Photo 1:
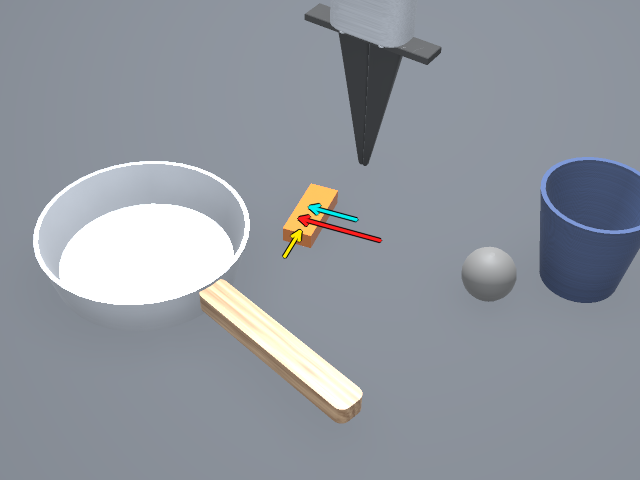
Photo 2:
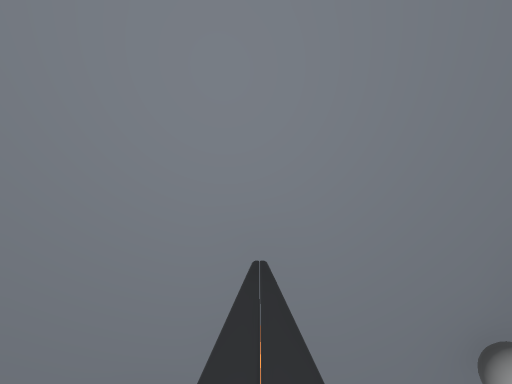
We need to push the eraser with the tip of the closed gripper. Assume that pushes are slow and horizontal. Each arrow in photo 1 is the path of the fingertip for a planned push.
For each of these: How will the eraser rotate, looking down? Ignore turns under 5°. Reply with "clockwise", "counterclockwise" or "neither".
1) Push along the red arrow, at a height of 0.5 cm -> clockwise
